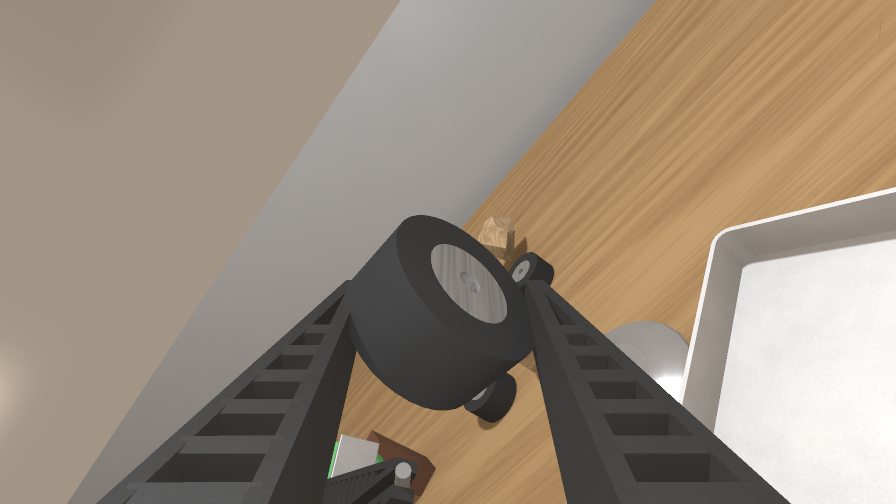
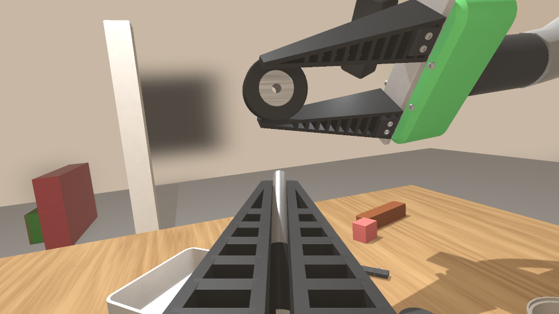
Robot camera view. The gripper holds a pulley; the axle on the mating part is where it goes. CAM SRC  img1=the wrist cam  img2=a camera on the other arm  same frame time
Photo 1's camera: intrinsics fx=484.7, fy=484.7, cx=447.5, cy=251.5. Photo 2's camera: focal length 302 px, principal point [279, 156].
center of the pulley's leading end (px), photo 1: [413, 335]
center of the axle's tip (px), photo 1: [403, 470]
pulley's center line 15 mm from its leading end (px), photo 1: [453, 297]
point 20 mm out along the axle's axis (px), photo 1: [405, 445]
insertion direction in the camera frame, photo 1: [-0.10, 0.71, 0.70]
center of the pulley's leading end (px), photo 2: [276, 88]
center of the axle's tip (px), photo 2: [279, 175]
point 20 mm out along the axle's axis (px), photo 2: [279, 145]
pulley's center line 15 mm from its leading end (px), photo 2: [273, 90]
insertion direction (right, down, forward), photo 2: [0.00, 0.64, -0.76]
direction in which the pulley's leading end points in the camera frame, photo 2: [0.17, 0.12, -0.98]
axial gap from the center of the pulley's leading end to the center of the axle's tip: 0.077 m
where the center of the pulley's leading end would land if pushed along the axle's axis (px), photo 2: [275, 174]
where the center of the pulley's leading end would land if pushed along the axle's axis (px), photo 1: [403, 465]
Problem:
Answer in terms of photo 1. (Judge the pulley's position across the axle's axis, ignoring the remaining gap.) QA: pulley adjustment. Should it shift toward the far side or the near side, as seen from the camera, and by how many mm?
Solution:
Near side, 2 mm
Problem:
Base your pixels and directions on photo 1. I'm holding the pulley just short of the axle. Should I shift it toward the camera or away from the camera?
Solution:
I should shift it toward the camera.
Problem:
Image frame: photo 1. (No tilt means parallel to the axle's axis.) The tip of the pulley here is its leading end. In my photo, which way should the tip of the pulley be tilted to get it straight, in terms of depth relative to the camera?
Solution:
Away from the camera
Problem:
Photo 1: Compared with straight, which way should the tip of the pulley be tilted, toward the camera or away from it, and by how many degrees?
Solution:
Away from the camera, 9.4°
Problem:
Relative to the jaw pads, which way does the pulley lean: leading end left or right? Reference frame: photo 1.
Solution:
left
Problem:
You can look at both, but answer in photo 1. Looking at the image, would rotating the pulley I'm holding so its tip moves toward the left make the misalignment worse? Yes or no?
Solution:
Yes
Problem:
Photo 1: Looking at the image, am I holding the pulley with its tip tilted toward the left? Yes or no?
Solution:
Yes
